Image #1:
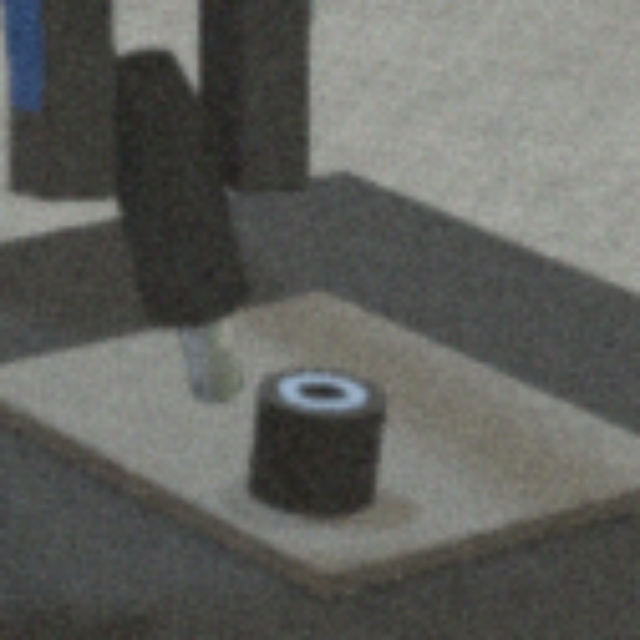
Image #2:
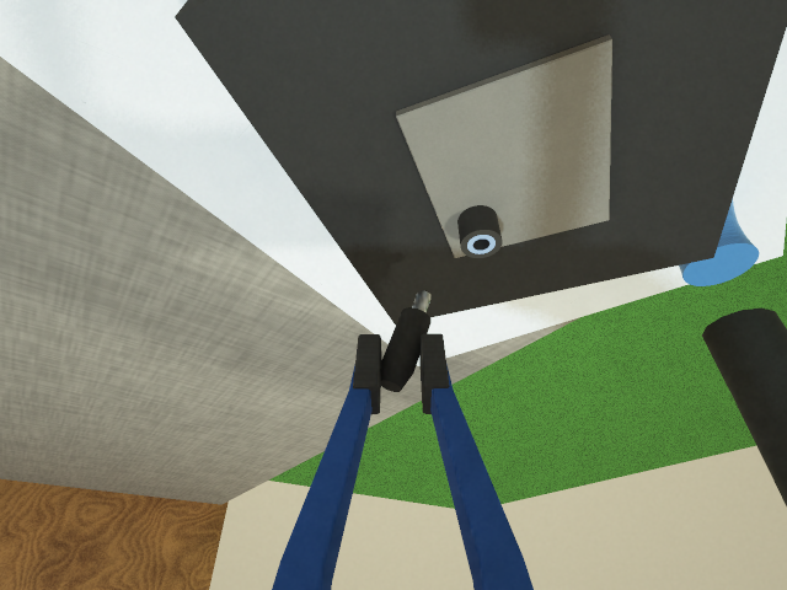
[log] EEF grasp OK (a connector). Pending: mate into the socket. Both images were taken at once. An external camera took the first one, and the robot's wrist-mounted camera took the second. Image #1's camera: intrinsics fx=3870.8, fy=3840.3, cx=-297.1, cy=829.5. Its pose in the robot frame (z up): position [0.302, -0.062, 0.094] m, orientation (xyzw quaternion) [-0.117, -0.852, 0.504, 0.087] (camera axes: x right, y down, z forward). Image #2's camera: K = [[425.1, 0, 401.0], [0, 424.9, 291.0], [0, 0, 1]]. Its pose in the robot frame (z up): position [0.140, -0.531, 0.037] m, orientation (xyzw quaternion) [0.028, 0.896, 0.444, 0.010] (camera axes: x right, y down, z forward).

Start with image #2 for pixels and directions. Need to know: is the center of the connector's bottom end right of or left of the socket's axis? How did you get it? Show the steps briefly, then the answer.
Tip at x=425, y=293, socket at x=481, y=244
Gap along the axis ≈ 7.9 mm
Pushed straight in, it lands at x=424, y=276
Its miss has a component of 60.1 px left
Scale that way ≈ 2.78 px/mm
Offset = 60.1 / 2.78 = 21.6 mm
So: Left
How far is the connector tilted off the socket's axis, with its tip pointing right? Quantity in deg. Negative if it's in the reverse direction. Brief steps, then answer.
Tip at x=425, y=293
30 mm back along its center line: x=398, y=363
If it were straight, that would be at x=428, y=367
The difference has a component of 29.3 px left
At about 3.05 px/mm, that's 29.3 / 3.05 = 9.6 mm
Its tail end leans asin(9.6 / 30) = 19° that way, so its tip points right
So: +19
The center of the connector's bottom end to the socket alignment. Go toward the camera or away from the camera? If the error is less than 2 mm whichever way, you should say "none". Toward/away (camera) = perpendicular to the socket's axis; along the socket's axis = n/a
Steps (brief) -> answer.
Image #2: tip at x=425, y=293, socket at x=481, y=244
Image #1: tip at x=220, y=395, socket at x=322, y=392
Let g be the gap along the axis, d the offset away from image #2's camera, and s the offset to the right in image #2
s ≈ -21.6 mm
In image #2 it looks 14.0 mm out along the axis: 0.74 g + 0.67 d + 0.07 s = 14.0
In image #1 it looks -1.3 mm out along the axis: 0.93 g - 0.31 d + 0.2 s = -1.3
Solving: g = 8.0 mm, d = 14.3 mm
So: Toward
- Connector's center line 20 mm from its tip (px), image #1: x=178, y=226
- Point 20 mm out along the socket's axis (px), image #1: x=342, y=220
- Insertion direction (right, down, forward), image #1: [-0.03, 0.88, 0.48]
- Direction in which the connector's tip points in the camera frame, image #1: [0.28, 0.80, 0.53]
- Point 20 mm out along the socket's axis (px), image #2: x=489, y=290
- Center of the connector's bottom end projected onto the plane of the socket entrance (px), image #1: x=213, y=464
